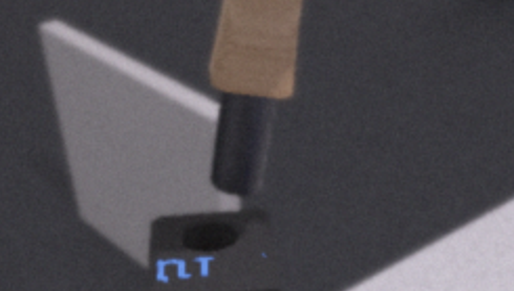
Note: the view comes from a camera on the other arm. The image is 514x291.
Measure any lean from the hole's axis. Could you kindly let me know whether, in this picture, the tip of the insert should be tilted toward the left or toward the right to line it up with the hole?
The tip should be tilted toward the right.

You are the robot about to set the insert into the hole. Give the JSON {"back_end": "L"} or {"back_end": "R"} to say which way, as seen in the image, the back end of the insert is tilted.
{"back_end": "R"}

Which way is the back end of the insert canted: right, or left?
It's canted right.

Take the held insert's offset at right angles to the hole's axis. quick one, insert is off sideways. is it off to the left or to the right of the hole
to the right
